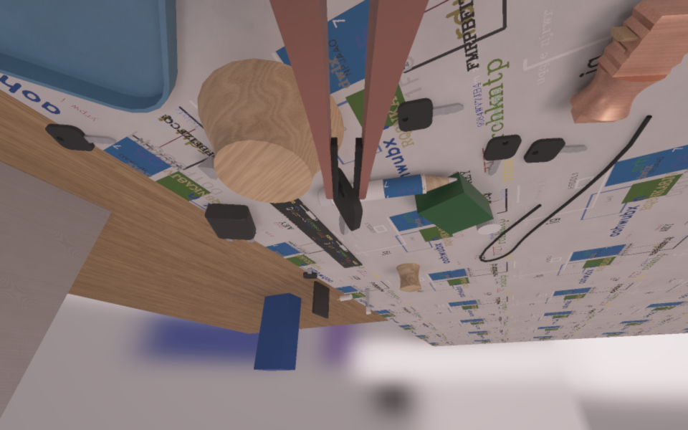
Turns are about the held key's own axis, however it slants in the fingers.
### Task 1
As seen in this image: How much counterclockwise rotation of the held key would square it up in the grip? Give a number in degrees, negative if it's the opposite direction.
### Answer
-27
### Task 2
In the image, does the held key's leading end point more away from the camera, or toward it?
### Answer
Away
